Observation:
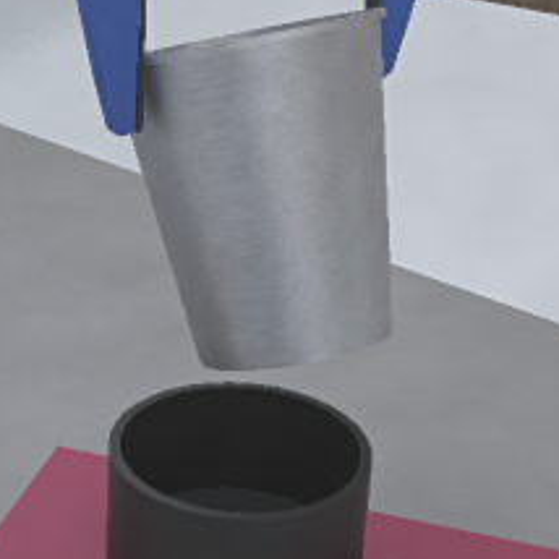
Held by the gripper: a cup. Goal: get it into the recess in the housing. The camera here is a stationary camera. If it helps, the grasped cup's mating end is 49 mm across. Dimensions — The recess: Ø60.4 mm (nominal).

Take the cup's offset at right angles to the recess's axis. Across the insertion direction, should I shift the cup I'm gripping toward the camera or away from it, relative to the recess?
I should shift it toward the camera.

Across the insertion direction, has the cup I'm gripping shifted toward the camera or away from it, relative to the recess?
It has shifted away from the camera.

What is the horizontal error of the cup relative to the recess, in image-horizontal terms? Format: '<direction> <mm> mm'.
right 12.3 mm

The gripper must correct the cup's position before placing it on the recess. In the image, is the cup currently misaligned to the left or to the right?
To the right

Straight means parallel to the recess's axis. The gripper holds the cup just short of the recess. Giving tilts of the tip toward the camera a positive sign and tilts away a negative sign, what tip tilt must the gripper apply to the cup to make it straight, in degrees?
-16.8°

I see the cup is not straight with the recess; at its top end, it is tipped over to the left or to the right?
It is tipped to the left.

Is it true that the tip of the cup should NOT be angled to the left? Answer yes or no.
no
